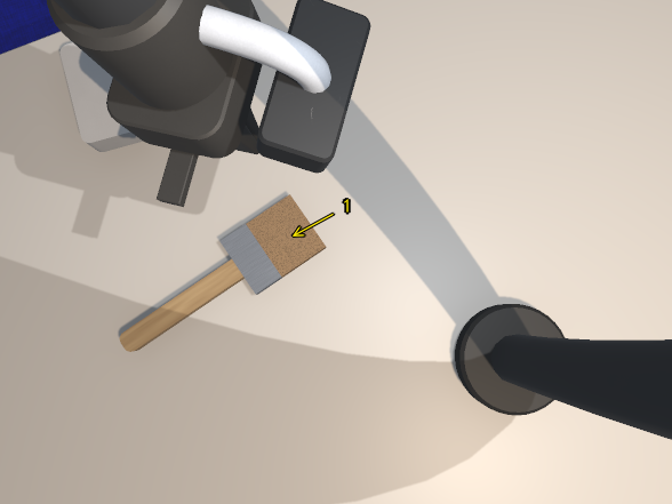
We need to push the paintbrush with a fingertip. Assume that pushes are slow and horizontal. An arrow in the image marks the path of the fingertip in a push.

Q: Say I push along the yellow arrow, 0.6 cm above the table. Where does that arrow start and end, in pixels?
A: From [333, 214] to [293, 235]

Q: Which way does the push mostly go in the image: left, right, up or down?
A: left

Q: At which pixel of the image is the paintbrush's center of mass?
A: [239, 267]

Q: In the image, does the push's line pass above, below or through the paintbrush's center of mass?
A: Through it

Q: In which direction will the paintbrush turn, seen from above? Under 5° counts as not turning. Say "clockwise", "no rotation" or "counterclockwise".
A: no rotation
